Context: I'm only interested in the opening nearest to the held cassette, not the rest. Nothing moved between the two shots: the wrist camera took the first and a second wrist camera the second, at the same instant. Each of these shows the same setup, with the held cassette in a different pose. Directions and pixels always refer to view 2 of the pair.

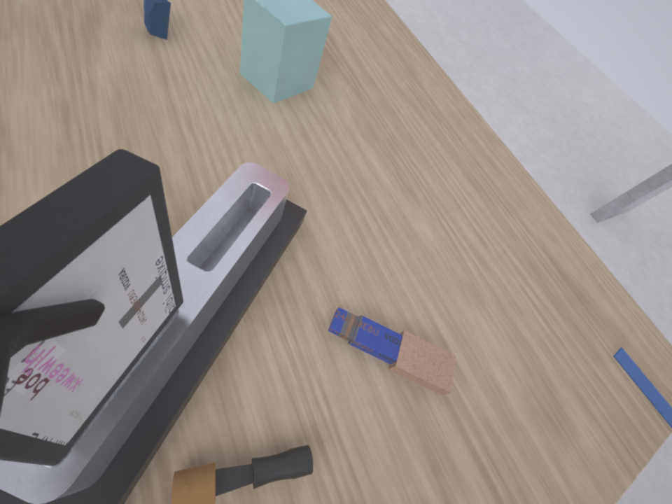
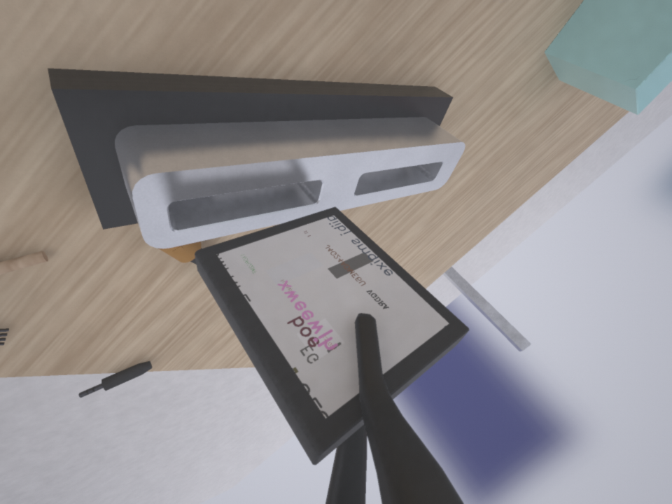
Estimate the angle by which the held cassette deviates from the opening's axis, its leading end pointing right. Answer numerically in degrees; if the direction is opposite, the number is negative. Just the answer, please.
-5
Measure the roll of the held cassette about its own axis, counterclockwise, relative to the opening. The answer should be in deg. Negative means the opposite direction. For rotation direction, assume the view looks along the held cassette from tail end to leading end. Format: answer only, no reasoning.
2
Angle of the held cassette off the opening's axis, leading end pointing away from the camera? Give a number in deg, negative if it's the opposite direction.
0
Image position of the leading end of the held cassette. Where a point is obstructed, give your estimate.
x=274, y=235
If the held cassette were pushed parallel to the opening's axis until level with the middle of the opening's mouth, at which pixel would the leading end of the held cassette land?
x=259, y=212
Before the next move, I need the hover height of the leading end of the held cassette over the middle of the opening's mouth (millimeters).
14.1 mm

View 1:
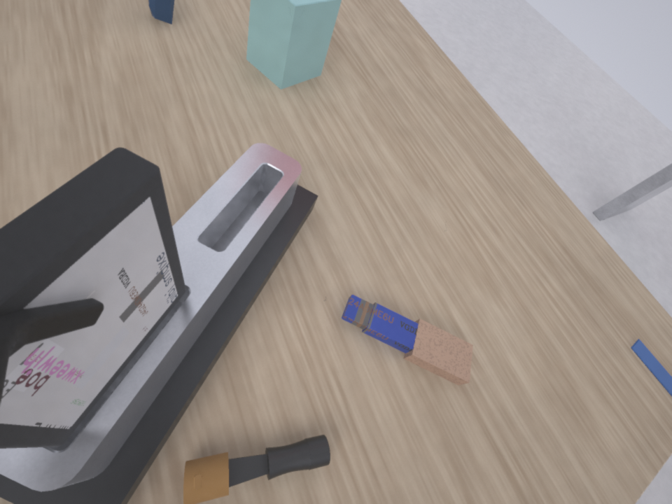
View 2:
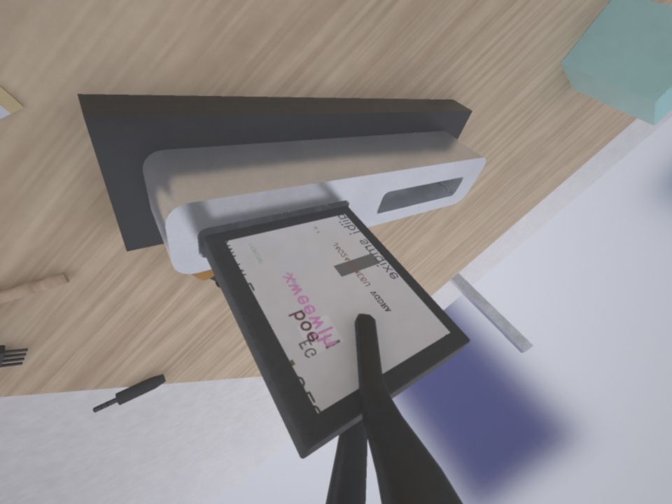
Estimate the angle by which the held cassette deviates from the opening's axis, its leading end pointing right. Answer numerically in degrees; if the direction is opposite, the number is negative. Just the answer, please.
0
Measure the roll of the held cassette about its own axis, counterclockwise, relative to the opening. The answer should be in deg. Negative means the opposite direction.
0
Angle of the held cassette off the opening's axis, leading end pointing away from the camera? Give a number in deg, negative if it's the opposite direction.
0
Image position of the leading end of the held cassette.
x=283, y=228
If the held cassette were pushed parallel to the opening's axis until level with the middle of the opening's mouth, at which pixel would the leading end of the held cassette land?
x=282, y=226
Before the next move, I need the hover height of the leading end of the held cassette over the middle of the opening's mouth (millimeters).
1.2 mm
